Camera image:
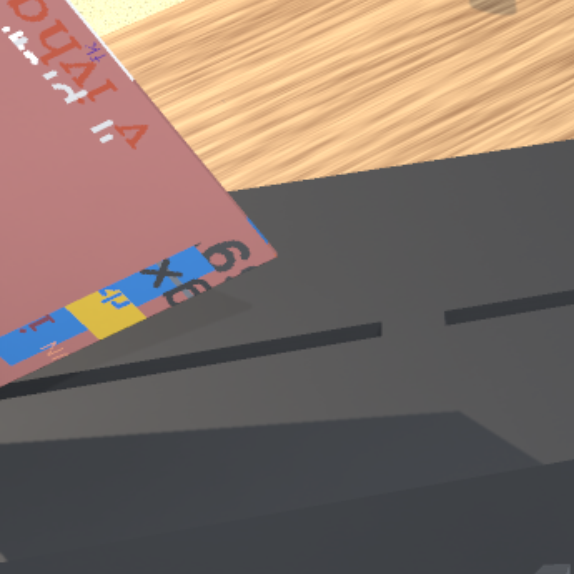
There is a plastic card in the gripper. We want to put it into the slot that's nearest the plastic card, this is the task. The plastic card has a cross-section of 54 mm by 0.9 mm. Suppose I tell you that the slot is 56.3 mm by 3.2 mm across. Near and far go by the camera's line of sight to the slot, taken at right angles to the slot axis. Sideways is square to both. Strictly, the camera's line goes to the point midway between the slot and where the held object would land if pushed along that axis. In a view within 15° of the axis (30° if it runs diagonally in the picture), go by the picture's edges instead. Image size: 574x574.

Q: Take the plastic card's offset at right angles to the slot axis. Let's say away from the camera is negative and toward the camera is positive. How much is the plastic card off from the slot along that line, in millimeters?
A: +2.0 mm
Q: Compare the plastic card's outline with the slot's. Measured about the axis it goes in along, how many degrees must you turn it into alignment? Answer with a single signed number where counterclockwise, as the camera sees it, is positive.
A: -5 degrees
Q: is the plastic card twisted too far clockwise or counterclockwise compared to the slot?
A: counterclockwise
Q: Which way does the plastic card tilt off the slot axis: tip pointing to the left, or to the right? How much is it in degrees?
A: right, 15°
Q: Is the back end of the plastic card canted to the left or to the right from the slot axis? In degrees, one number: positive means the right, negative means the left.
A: -15
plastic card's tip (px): (88, 344)
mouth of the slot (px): (174, 363)
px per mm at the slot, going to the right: 7.9
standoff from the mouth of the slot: 9.5 mm
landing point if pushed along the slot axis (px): (118, 397)
